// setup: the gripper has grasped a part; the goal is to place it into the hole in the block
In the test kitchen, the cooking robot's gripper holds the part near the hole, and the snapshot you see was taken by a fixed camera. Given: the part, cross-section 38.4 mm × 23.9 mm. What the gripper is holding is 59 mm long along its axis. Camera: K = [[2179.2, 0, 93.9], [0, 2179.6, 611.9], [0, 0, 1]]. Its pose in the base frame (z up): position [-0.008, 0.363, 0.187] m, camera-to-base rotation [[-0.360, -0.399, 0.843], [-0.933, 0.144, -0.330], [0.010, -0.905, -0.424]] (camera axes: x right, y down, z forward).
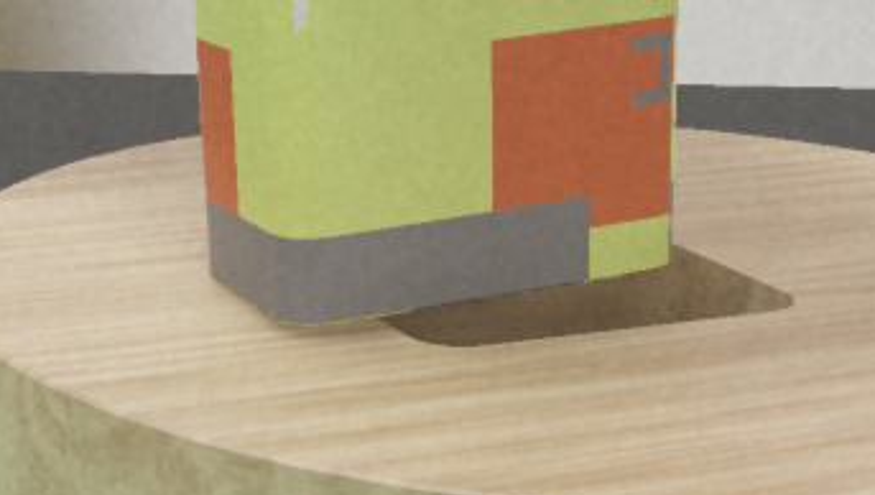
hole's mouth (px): (554, 288)
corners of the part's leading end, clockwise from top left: (197, 270), (559, 212), (689, 265), (292, 332)
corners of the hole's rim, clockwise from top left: (301, 272), (656, 235), (817, 306), (432, 352)
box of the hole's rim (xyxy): [301, 235, 817, 352]
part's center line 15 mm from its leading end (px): (433, 105)
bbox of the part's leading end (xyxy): [197, 212, 689, 332]
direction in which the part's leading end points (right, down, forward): [0.08, 0.91, 0.40]
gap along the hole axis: 2.1 mm
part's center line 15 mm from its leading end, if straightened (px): (449, 105)
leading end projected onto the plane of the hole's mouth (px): (434, 290)
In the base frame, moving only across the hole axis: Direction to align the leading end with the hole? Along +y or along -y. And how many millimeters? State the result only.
-y, 10.8 mm
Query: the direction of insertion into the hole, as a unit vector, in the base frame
[0.00, 0.00, -1.00]
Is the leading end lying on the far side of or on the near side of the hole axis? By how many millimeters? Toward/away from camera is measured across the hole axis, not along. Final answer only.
near side, 2.9 mm
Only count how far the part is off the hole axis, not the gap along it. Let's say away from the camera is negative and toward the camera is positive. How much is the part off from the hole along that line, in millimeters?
+2.9 mm
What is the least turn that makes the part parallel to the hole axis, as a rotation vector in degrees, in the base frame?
[4, -3, 0]
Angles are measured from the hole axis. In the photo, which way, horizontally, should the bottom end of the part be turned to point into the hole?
Left
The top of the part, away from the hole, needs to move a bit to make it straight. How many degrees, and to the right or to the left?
5° to the right
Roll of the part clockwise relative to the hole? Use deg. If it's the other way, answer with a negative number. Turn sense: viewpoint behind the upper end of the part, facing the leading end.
4
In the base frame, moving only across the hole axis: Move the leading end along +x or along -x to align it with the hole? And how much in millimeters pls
-x, 3.4 mm
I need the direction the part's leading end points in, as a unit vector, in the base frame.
[-0.06, -0.07, -1.00]
